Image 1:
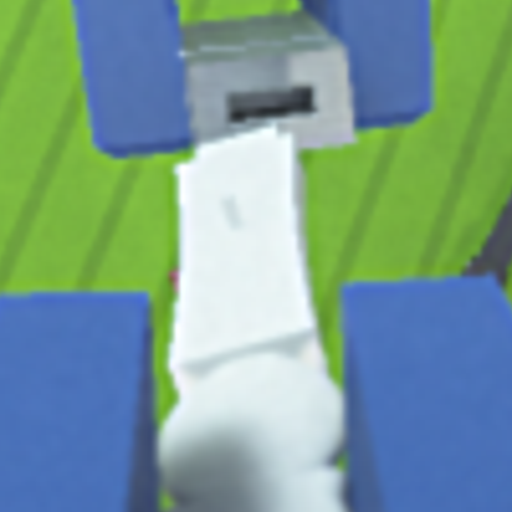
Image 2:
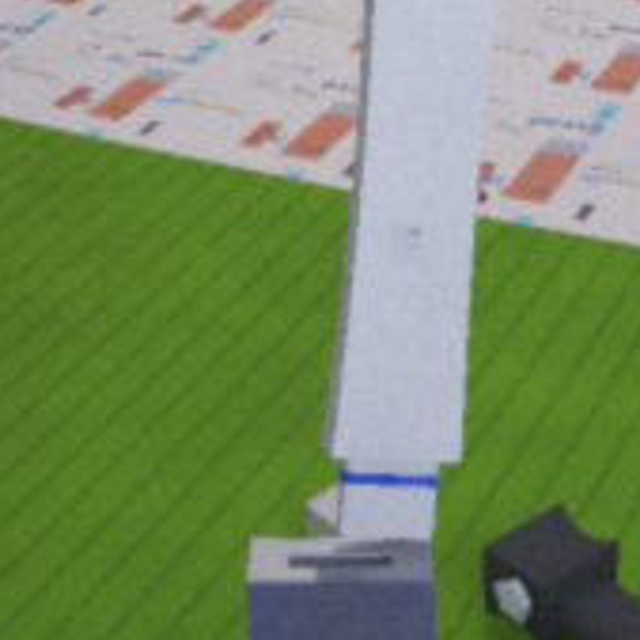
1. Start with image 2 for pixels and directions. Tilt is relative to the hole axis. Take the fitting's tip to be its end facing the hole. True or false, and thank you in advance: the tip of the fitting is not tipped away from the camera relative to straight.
True
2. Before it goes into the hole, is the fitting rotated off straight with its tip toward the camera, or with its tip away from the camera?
It's rotated with its tip toward the camera.
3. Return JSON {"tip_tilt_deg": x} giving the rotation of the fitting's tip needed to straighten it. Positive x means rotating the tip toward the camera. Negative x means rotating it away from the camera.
{"tip_tilt_deg": -10}
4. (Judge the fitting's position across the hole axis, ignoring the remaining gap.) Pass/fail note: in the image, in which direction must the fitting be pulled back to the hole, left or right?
Left
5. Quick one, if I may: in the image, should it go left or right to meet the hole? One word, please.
left
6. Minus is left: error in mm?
2.4 mm
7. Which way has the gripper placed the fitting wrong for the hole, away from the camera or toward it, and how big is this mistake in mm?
Away from the camera, 2.5 mm.
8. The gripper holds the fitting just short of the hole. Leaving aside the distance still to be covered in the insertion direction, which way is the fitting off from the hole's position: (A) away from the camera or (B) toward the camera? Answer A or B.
A
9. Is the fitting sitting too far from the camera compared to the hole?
Yes
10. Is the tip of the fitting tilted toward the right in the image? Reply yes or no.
no
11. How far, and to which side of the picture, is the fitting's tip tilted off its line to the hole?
5° to the left
